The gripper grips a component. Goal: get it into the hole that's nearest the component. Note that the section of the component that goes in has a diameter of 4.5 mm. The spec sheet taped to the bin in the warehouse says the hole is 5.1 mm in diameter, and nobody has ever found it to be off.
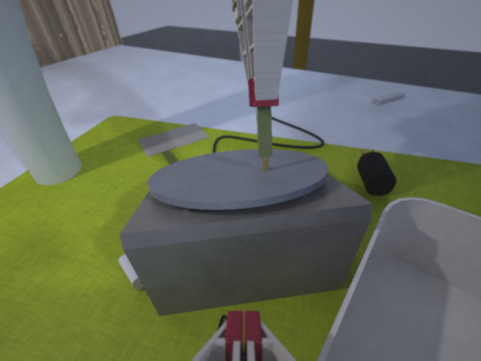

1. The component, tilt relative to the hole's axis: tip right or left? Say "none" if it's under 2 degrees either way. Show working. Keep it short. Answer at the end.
Tip at (265, 169)
30 mm back along its center line: (264, 131)
If it were straight, that would be at (263, 131)
The difference has a component of 0.7 px right
At about 1.33 px/mm, that's 0.7 / 1.33 = 0.5 mm
Its back end leans asin(0.5 / 30) = 1° that way, so its tip points left
Answer: none
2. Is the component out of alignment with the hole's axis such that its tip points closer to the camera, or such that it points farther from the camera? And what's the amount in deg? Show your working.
If it were straight, the component would be seen about 74° from end-on
It's seen about 76° from end-on
Its back end leans 76 - 74 = 2° farther from the camera, so its tip points closer to the camera
Answer: 2 degrees closer
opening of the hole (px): (271, 168)
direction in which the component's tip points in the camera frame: [0.06, 0.96, 0.27]
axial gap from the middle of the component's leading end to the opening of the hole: 1.1 mm
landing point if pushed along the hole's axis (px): (265, 170)
